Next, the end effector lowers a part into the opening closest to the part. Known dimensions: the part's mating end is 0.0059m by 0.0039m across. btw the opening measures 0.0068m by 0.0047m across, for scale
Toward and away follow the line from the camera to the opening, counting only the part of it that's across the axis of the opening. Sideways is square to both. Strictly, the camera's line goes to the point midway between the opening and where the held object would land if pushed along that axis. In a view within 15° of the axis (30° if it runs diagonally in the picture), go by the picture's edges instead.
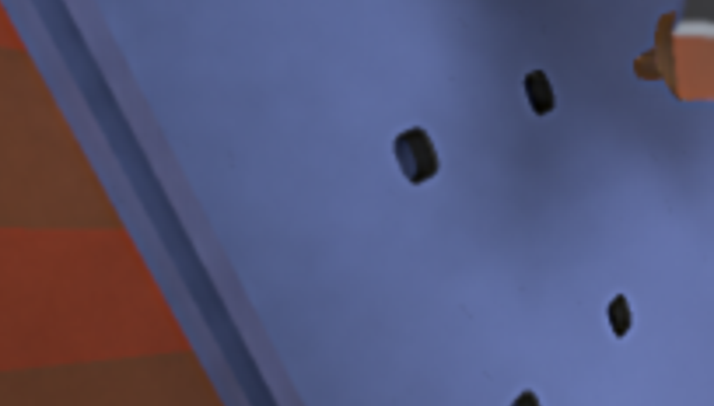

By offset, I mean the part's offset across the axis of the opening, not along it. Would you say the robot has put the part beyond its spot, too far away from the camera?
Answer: Yes
